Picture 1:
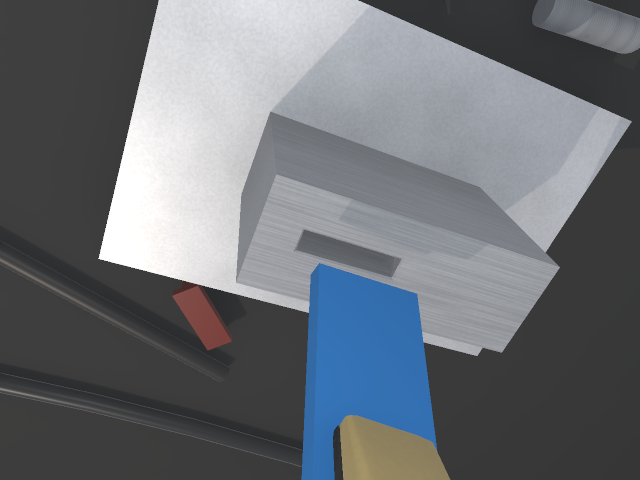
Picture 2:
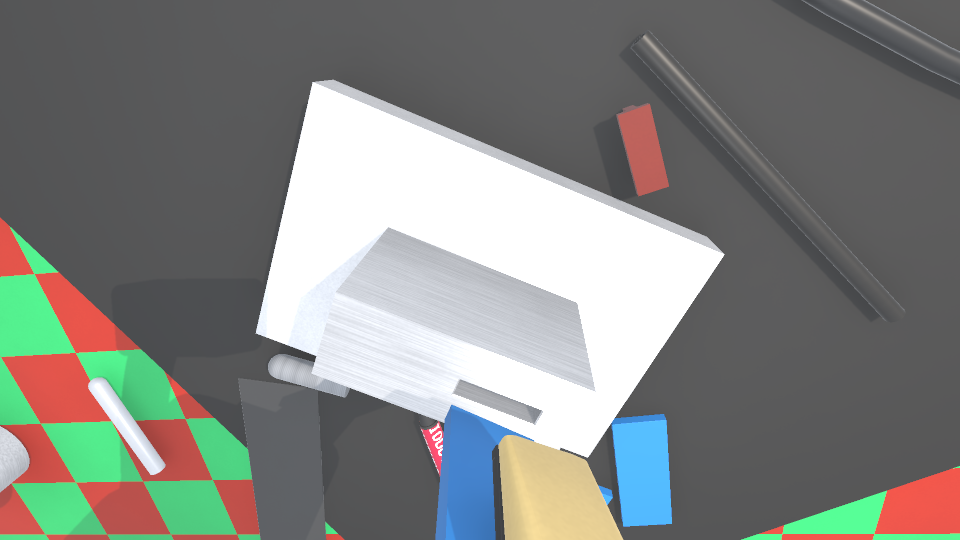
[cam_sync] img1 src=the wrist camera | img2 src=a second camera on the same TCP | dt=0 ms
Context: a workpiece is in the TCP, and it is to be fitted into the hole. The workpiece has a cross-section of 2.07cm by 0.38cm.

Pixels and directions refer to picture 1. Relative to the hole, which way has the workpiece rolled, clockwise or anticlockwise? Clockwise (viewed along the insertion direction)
Clockwise

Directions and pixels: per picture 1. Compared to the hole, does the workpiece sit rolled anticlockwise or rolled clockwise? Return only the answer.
Clockwise

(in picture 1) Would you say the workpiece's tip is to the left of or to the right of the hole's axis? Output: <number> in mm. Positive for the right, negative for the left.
1

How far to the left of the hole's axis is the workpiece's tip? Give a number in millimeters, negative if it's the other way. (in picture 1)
-1

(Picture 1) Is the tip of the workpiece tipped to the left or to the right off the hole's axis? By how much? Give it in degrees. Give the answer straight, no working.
12.9 degrees right

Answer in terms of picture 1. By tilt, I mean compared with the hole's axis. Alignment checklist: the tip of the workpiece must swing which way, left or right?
left

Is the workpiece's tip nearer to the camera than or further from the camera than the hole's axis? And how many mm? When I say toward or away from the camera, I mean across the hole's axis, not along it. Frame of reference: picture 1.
1 mm further

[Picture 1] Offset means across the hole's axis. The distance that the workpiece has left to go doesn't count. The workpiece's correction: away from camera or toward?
Toward the camera.

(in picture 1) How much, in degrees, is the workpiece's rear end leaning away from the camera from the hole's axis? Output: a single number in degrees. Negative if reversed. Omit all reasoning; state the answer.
17.0

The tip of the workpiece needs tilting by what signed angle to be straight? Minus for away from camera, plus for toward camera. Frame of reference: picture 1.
-17.0°
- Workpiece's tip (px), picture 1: (364, 283)
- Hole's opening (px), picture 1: (349, 255)
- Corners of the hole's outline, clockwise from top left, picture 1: (304, 230), (401, 259), (392, 278), (295, 250)
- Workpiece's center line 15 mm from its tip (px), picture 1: (368, 355)
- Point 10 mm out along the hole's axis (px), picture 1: (358, 282)
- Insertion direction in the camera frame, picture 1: [-0.11, -0.47, 0.87]
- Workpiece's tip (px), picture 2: (489, 429)
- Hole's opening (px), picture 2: (497, 403)
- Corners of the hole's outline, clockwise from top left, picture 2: (459, 380), (541, 411), (533, 425), (453, 394)
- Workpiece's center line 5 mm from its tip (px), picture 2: (491, 438)
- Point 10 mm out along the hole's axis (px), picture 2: (495, 431)
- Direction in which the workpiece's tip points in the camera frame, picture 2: [-0.04, -0.07, 1.00]
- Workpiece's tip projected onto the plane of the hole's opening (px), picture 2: (492, 401)
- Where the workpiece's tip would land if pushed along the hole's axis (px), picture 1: (355, 257)
